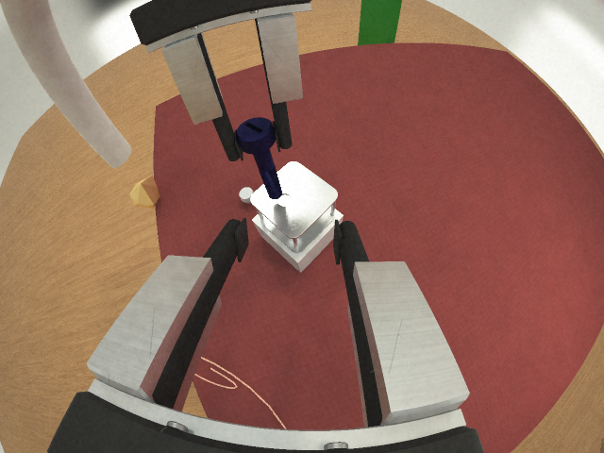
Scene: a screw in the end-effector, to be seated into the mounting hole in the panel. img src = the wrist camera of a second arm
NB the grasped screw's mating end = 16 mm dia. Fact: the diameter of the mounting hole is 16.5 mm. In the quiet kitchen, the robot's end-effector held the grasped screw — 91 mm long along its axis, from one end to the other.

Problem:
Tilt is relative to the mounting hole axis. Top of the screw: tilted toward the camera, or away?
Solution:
Away
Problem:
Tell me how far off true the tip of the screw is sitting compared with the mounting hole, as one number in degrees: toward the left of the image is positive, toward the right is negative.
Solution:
-2°
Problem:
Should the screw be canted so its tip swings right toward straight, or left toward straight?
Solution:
Left
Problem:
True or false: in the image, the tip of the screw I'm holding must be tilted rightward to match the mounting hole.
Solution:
False
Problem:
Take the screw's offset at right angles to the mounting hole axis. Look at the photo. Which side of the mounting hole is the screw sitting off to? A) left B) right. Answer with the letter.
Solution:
A
